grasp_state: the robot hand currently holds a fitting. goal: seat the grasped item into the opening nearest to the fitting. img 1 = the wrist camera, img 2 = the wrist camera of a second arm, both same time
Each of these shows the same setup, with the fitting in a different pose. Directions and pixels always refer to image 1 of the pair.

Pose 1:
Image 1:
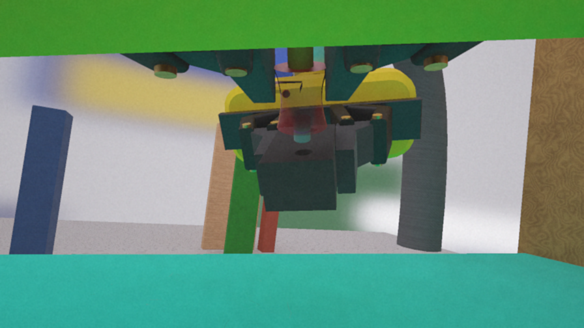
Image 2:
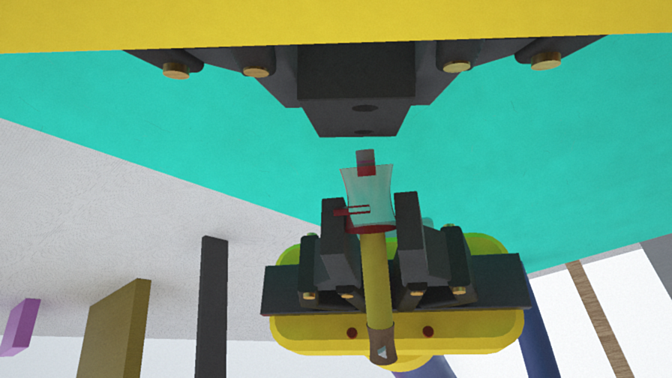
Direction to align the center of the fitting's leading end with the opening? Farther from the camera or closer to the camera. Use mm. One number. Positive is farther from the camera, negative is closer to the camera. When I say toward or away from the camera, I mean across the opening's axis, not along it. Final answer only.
+1.4
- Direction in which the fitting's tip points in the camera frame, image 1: [0.04, 0.88, 0.47]

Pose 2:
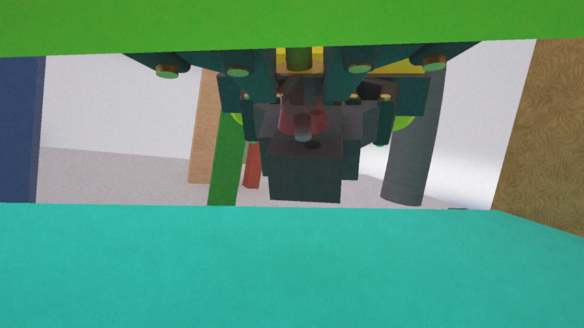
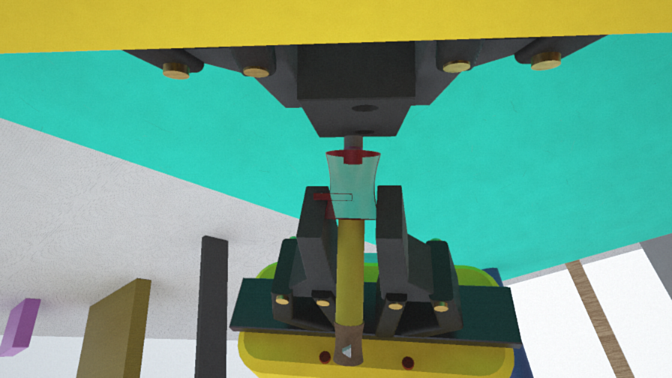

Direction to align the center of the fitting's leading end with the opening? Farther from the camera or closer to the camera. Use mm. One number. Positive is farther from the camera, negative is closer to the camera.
-1.9
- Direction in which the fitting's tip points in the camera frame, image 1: [0.07, 0.84, 0.54]

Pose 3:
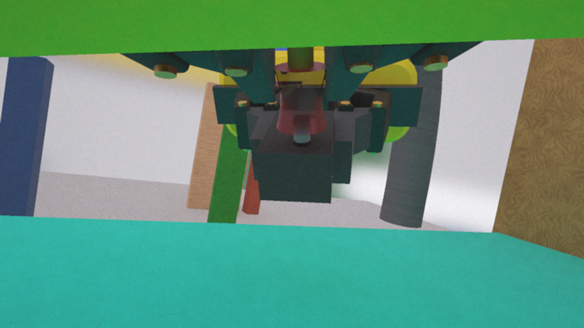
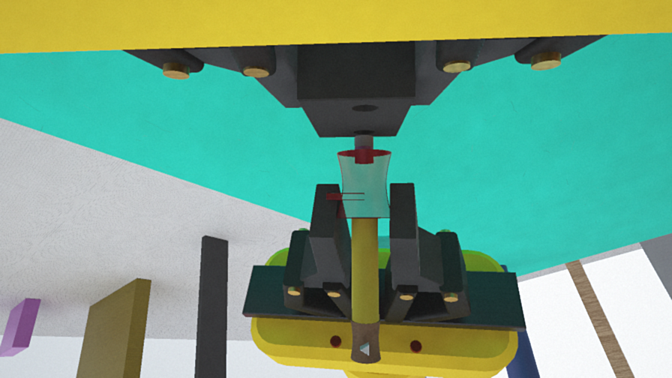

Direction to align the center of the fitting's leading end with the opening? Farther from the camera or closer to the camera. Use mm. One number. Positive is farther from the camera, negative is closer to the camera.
0.0
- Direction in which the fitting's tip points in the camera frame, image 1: [0.03, 0.88, 0.47]
